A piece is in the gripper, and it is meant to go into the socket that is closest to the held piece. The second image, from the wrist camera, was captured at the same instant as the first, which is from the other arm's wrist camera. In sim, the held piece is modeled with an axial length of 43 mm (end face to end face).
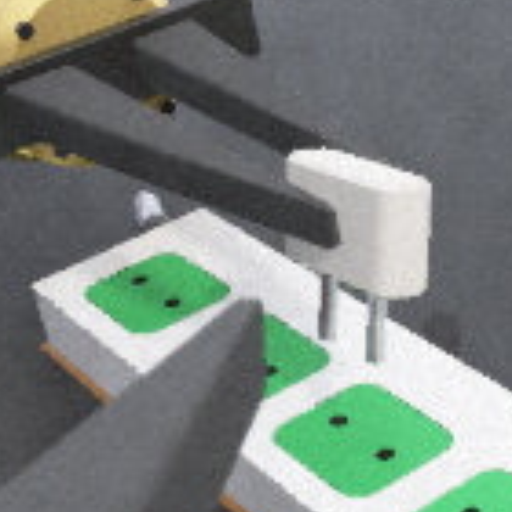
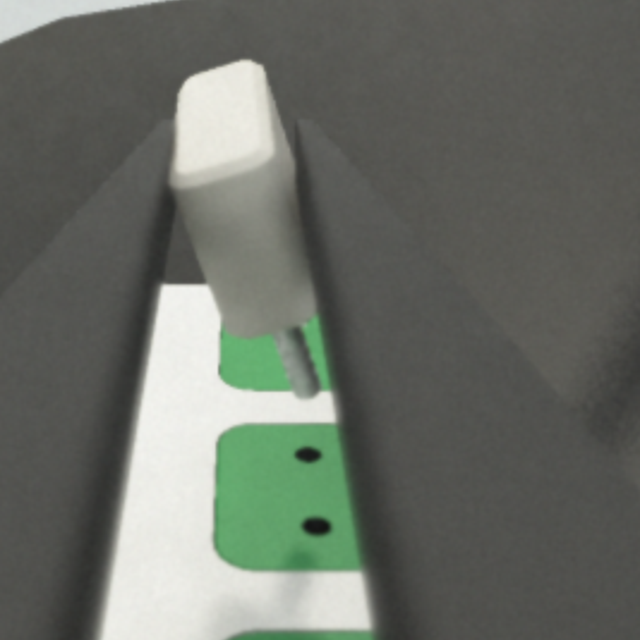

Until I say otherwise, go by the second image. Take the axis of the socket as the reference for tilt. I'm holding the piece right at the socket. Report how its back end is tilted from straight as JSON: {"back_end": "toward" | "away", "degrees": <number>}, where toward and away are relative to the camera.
{"back_end": "toward", "degrees": 7.6}

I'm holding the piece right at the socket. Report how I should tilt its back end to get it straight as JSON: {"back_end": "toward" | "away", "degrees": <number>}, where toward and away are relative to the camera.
{"back_end": "away", "degrees": 7.6}

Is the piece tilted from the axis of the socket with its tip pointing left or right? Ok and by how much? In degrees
right, 17.2°

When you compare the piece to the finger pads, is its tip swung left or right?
right

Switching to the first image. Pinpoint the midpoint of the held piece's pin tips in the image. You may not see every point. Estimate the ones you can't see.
[350, 350]

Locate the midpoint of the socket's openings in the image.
[361, 437]

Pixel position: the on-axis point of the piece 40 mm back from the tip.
[356, 177]

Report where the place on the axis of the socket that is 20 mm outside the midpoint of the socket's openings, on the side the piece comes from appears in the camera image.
[347, 367]

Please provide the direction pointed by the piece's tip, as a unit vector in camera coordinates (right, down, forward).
[-0.05, 0.95, 0.30]

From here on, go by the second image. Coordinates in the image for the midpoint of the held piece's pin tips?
[303, 355]

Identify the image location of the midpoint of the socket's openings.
[312, 488]

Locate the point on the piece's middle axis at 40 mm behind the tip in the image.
[223, 127]

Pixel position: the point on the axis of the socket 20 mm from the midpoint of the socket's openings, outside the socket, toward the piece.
[314, 377]

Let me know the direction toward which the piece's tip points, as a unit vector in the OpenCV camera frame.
[0.30, 0.88, 0.36]

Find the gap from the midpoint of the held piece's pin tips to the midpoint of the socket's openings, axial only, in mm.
24 mm

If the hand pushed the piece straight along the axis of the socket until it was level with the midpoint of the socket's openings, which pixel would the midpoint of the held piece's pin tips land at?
[301, 488]

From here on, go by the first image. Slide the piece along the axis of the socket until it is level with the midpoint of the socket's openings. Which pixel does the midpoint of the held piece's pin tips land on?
[367, 433]
